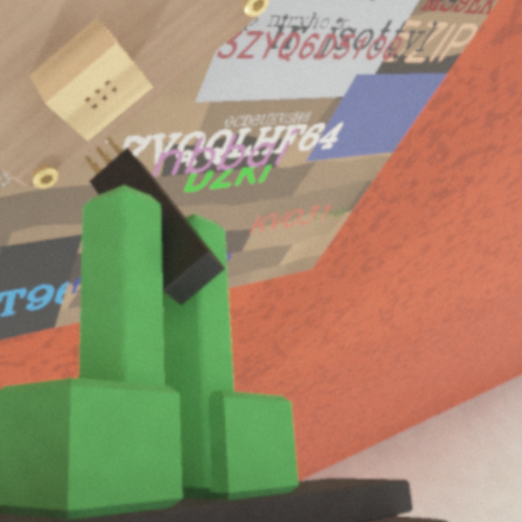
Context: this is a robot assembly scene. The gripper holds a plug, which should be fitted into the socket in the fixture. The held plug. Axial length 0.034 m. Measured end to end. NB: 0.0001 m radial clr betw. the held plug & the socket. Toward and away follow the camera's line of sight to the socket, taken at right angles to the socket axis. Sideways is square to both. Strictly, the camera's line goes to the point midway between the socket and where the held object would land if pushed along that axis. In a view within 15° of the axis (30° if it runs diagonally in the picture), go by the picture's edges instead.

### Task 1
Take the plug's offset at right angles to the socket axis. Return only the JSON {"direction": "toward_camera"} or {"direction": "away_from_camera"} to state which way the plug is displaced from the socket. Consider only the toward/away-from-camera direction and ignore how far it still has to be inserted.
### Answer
{"direction": "toward_camera"}

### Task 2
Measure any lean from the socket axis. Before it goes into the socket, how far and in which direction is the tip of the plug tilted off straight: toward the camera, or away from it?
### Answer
6° away from the camera

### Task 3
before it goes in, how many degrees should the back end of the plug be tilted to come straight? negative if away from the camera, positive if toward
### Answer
-6°

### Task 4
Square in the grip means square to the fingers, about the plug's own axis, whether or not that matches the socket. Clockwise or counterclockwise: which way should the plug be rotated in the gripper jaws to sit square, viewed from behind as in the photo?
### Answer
Counterclockwise

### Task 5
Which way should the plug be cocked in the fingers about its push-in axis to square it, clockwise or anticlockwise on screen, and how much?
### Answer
anticlockwise, 16°

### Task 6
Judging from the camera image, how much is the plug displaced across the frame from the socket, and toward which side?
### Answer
5.6 mm toward the left

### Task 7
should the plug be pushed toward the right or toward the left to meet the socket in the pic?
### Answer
toward the right
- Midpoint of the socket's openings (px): (101, 95)
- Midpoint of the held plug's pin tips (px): (101, 151)
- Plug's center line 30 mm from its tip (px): (182, 262)
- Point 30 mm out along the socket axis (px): (171, 199)
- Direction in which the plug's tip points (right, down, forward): [-0.45, -0.62, 0.64]
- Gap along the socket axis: 14.7 mm
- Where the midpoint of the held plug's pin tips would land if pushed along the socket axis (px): (71, 102)
